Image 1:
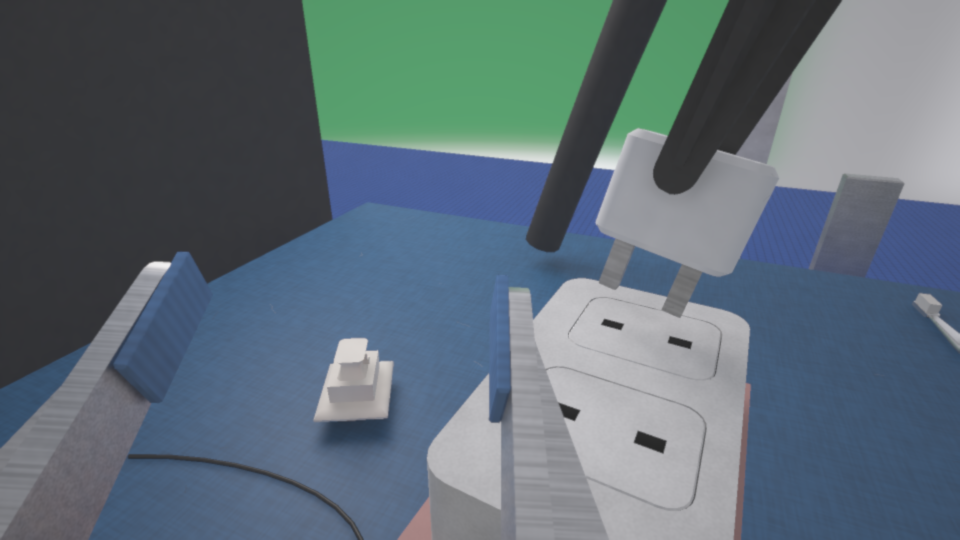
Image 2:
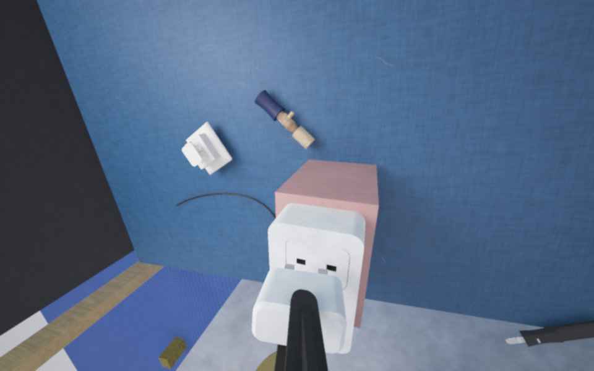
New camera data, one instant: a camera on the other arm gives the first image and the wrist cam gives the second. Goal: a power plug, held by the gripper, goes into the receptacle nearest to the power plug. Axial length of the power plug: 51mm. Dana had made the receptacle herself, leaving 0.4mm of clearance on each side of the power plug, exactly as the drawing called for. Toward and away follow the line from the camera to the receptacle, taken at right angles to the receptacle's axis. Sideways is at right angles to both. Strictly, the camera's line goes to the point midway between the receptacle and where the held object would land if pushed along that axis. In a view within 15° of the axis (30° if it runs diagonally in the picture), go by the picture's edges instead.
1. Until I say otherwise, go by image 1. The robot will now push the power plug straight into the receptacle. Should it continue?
No. Tilt the power plug's back end 11° left and 9° closer to the camera, pivoting on its tip. Twist it 3° counterclockwise, as seen from its back end. Move the power plug 4 mm right and 4 mm closer to the camera. Then guide it straight in.
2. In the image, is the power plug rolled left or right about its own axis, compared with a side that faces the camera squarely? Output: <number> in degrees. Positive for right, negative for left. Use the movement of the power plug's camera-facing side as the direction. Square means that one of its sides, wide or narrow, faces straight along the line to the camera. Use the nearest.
-5
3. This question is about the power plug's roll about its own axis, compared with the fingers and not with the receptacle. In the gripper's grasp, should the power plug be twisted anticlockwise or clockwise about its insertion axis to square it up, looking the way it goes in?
Clockwise
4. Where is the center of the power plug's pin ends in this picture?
x=638, y=299
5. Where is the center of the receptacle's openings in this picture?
x=645, y=333
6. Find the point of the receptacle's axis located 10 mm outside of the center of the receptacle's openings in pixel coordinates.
x=650, y=307
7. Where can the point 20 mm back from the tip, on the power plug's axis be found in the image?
x=662, y=244
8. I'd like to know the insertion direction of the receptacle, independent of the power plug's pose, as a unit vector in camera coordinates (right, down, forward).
[0.00, 0.89, 0.46]
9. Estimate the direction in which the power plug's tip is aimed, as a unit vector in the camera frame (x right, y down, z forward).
[-0.25, 0.89, 0.38]
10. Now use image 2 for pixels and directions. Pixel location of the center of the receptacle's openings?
x=315, y=264
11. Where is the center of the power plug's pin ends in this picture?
x=306, y=268
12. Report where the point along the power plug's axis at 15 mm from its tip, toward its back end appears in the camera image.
x=304, y=282
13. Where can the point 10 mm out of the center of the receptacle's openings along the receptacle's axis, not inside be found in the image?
x=312, y=274
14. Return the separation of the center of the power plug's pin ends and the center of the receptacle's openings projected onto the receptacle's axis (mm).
10
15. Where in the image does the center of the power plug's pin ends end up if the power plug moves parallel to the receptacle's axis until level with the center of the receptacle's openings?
x=309, y=259
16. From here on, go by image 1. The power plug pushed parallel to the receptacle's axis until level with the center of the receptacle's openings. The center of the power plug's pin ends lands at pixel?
x=634, y=324
